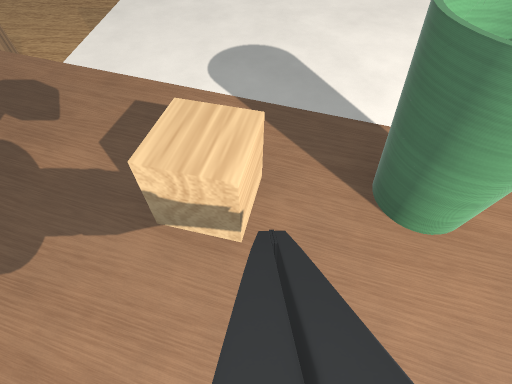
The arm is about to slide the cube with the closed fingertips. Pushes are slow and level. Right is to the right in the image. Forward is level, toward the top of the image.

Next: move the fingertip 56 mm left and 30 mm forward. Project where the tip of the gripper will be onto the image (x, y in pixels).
(158, 190)

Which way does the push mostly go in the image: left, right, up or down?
left

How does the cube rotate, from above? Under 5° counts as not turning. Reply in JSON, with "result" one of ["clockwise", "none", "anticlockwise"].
{"result": "clockwise"}

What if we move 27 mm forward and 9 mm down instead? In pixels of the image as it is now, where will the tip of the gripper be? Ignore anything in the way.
(268, 206)

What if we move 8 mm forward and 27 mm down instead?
(268, 255)

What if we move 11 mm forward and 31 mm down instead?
(267, 253)
